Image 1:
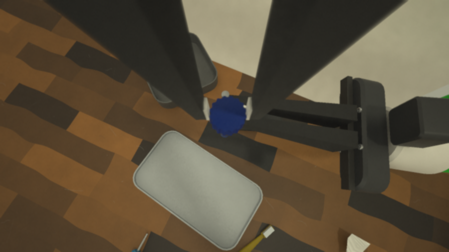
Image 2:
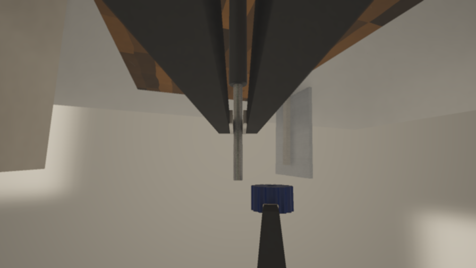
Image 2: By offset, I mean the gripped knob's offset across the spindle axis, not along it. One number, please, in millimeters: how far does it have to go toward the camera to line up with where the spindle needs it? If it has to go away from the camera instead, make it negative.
-2.2 mm

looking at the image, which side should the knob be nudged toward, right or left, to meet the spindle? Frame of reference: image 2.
left

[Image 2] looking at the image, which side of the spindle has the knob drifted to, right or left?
right

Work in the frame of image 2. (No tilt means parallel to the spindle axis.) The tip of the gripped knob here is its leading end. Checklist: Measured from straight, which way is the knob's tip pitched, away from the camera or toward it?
The tip is pitched 2.3° away from the camera.
